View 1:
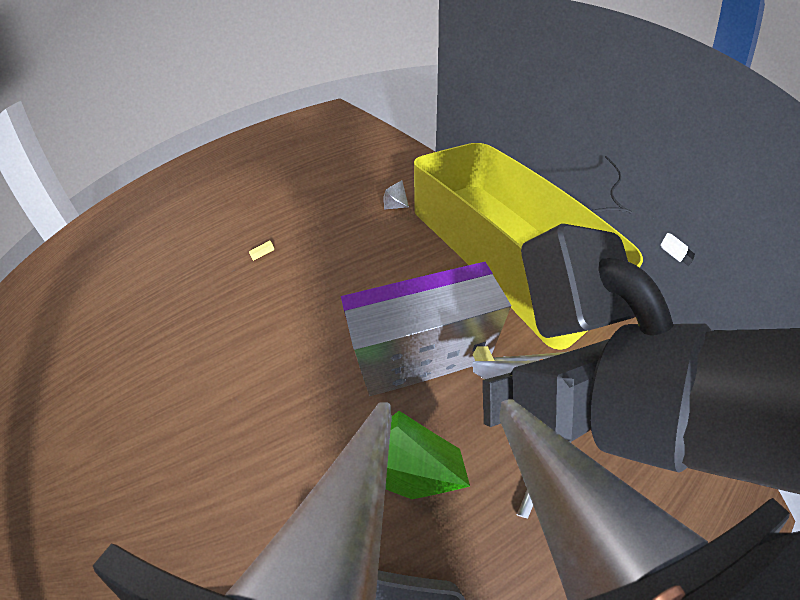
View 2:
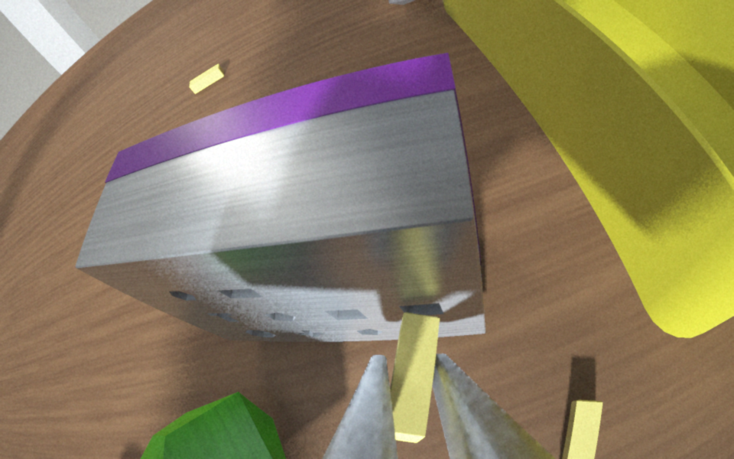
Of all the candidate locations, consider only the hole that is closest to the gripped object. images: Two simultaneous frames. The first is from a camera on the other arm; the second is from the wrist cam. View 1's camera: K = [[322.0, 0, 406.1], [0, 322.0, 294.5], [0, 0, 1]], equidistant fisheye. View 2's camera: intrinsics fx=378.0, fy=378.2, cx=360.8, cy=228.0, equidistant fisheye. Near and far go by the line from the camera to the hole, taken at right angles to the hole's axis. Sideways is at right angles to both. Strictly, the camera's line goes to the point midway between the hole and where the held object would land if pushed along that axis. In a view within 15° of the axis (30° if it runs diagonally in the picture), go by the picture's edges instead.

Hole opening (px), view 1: (479, 346)
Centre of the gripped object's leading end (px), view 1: (479, 350)
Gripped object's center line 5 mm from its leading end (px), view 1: (482, 355)
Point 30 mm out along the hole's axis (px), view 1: (496, 383)
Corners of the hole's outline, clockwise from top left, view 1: (474, 345), (486, 341), (484, 347), (472, 351)
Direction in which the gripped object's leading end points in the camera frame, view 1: [-0.19, -0.62, 0.76]
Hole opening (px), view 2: (422, 310)
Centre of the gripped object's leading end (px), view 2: (419, 321)
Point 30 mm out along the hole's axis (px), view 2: (422, 435)
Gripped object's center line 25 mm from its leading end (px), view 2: (404, 423)
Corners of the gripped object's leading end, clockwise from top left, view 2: (406, 312), (437, 317), (431, 329), (402, 325)
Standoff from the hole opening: 2.7 mm
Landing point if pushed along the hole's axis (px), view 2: (419, 310)
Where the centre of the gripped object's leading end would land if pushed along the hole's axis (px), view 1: (478, 346)
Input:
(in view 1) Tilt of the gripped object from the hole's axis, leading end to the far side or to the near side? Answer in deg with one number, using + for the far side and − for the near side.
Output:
13
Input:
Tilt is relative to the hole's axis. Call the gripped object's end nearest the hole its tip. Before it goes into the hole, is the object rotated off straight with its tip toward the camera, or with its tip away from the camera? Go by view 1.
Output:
It's rotated with its tip away from the camera.
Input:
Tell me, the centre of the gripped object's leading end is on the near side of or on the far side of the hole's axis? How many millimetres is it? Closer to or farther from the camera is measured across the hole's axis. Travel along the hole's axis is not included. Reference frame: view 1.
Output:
Near side, 0.3 mm
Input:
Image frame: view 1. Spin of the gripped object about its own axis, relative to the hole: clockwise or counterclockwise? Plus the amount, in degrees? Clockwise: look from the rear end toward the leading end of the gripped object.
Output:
Clockwise, 18°
